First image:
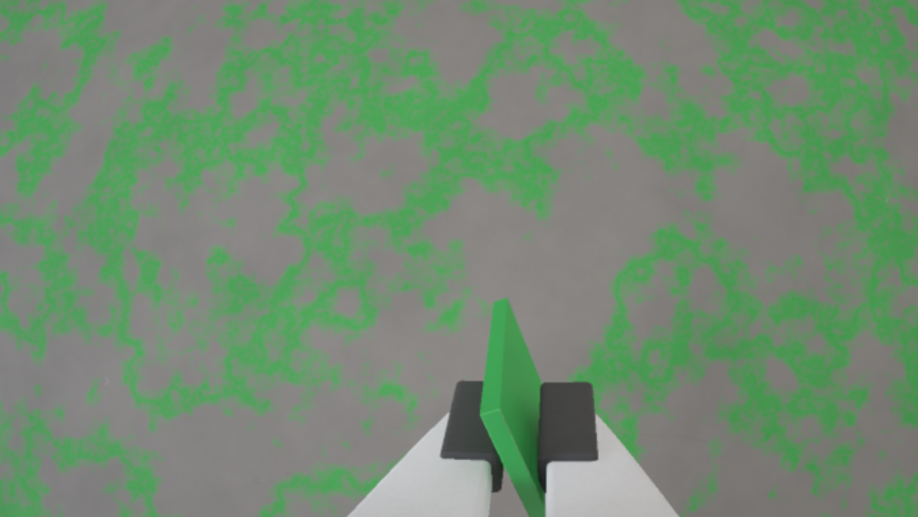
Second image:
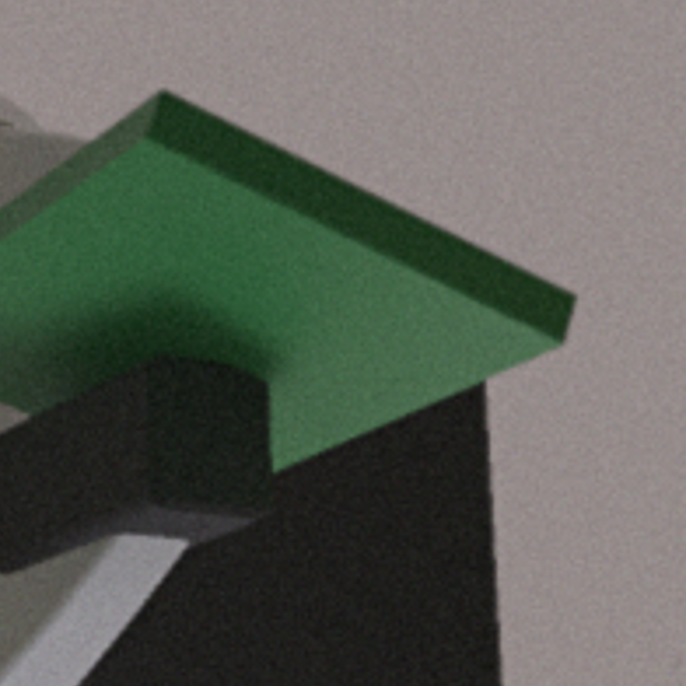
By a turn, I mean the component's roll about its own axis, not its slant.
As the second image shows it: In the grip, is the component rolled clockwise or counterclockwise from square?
Clockwise

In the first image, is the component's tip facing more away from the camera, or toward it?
Away
